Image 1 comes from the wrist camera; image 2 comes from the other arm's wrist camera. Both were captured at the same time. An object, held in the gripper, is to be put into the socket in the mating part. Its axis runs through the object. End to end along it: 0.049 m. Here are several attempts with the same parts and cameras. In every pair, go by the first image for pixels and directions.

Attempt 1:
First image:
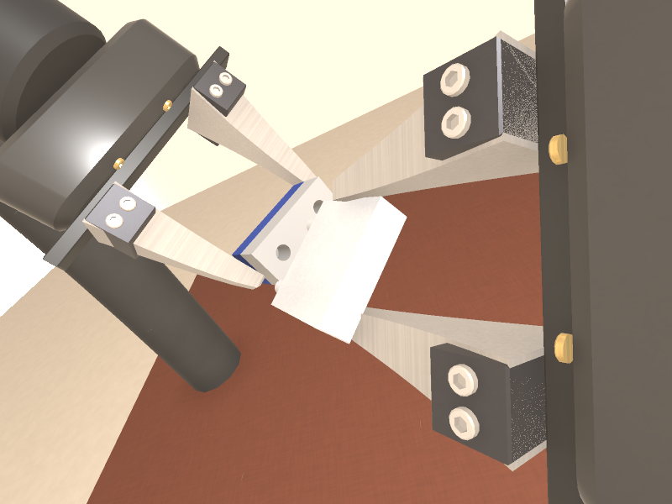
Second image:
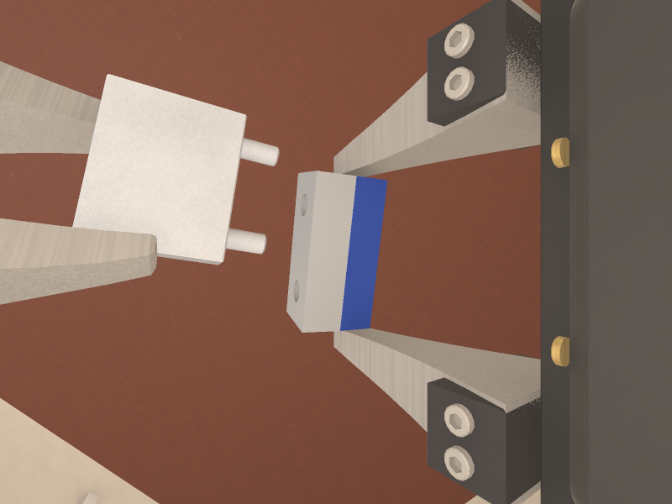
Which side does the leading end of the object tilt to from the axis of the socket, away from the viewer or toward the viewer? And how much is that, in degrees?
away, 4°

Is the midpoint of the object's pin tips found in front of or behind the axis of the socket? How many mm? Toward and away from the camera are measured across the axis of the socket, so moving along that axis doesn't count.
in front, 9.9 mm

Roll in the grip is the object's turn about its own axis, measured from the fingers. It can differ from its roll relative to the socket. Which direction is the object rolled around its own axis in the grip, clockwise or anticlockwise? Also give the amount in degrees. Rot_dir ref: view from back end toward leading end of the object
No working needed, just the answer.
clockwise, 29°

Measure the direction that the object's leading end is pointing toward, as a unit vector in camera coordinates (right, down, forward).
[-0.53, -0.08, 0.85]

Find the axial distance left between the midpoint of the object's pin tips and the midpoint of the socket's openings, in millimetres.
10.5 mm

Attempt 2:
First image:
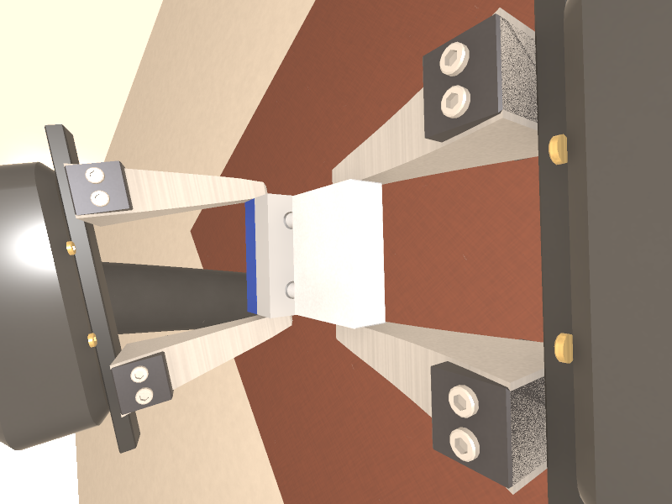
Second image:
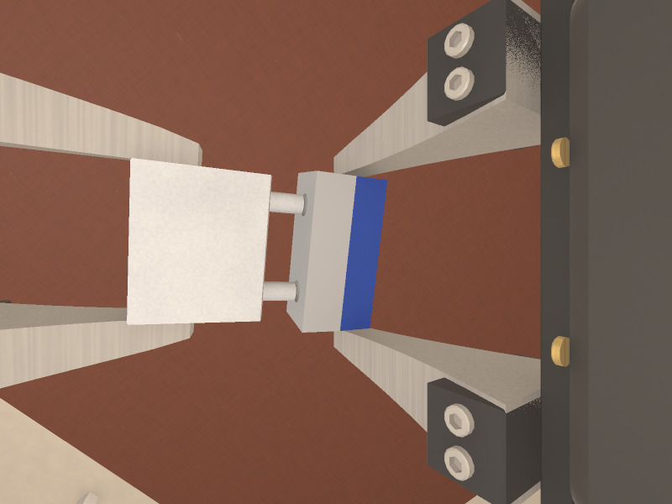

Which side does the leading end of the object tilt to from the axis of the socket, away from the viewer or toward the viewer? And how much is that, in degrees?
0°

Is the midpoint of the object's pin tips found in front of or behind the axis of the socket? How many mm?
0.0 mm

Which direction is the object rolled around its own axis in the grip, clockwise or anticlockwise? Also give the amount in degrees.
0°

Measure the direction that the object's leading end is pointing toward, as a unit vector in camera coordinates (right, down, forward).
[-0.58, 0.02, 0.81]

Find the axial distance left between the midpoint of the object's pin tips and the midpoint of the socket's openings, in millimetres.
0.4 mm

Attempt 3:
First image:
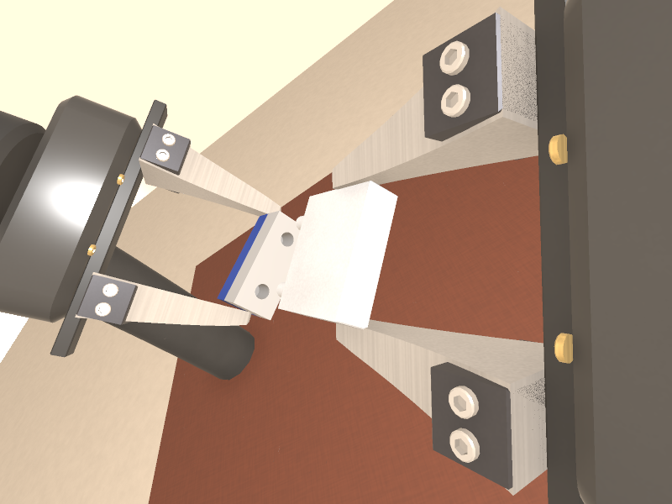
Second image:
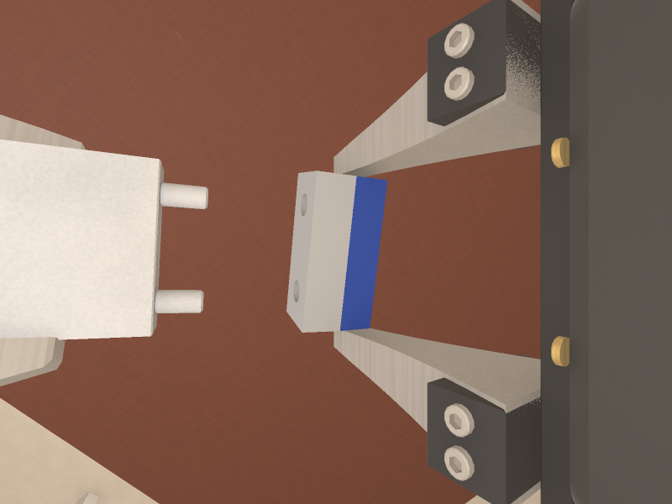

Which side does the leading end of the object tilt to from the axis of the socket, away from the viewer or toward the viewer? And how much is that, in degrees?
0°

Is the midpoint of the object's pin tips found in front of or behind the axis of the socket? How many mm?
in front, 6.7 mm

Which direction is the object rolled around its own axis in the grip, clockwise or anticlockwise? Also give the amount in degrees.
clockwise, 19°

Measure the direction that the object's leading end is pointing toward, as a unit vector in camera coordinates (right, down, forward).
[-0.58, 0.02, 0.81]

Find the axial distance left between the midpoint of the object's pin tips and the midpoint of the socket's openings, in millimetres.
29.9 mm

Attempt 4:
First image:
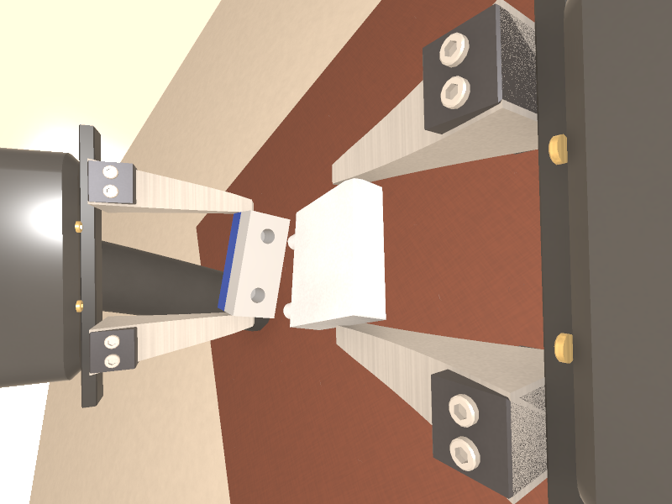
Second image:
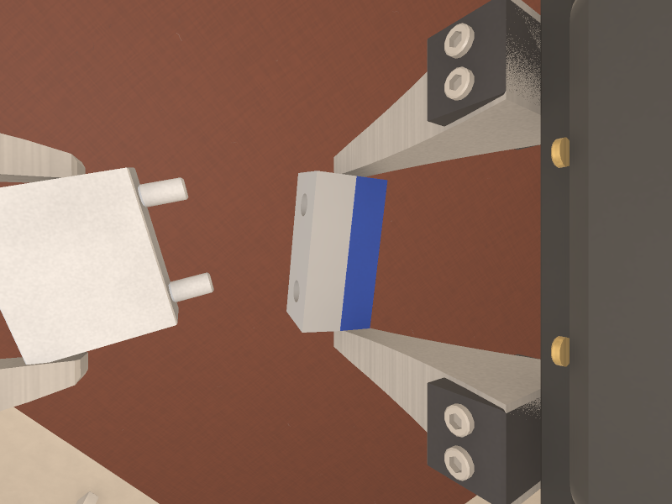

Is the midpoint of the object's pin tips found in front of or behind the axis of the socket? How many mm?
in front, 0.5 mm

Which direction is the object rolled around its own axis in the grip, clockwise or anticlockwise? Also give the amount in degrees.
clockwise, 13°

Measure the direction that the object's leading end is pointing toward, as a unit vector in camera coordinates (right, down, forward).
[-0.59, 0.25, 0.77]

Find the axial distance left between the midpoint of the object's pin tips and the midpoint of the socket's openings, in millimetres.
31.5 mm
